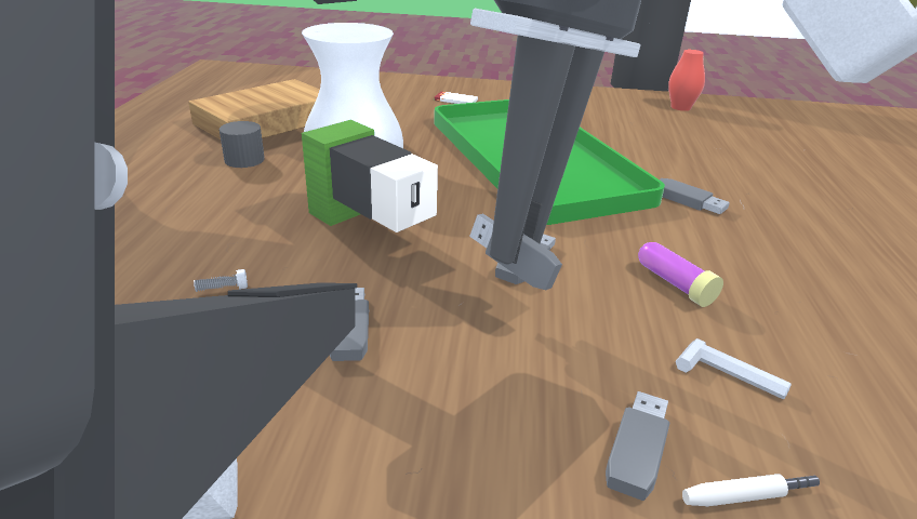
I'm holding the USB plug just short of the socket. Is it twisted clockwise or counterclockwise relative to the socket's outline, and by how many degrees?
Clockwise, 14 degrees.
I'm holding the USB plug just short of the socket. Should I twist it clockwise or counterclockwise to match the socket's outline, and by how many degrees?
Counterclockwise, 14 degrees.
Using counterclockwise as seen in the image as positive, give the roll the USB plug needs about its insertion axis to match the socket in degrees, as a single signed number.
14
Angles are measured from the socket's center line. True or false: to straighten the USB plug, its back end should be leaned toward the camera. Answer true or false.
true
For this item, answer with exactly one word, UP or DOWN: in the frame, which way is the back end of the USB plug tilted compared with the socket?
DOWN
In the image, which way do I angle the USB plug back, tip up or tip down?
Tip down
